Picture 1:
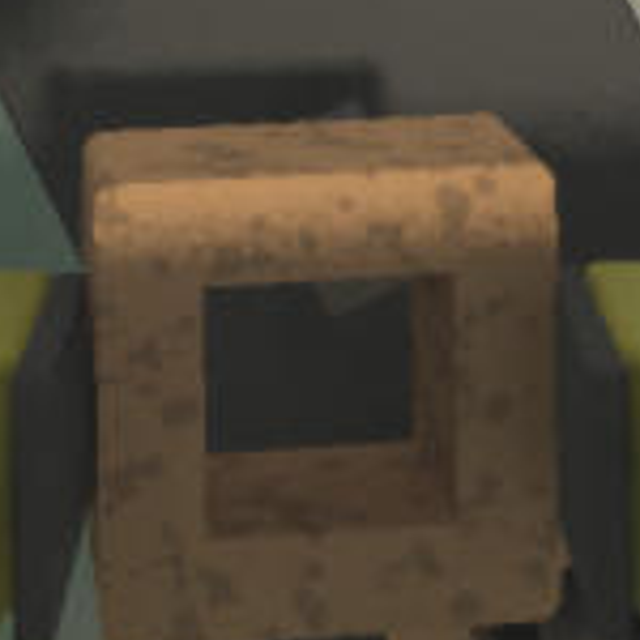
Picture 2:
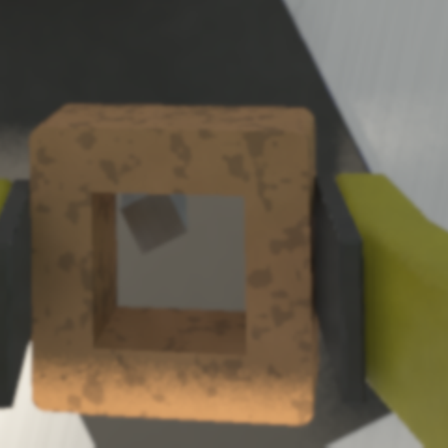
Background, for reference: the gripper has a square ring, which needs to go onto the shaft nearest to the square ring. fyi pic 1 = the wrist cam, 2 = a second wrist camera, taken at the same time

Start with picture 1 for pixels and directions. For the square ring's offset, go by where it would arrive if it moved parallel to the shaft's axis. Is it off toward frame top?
No
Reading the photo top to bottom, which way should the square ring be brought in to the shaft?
Toward the top
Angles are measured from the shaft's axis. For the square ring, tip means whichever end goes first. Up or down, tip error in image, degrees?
Up 2°
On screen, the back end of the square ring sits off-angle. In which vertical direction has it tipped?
Down
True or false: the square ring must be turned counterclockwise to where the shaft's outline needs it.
True
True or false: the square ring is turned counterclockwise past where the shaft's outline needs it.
False
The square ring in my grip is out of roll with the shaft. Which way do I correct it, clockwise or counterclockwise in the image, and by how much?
Counterclockwise, by 26°.
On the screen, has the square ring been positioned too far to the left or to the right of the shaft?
It has been positioned too far to the left.
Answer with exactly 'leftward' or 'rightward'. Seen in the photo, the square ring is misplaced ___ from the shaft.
leftward
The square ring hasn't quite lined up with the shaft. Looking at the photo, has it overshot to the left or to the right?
It has overshot to the left.
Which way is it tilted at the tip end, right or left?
left
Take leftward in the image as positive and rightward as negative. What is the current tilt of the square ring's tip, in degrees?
9°
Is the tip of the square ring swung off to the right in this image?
No.
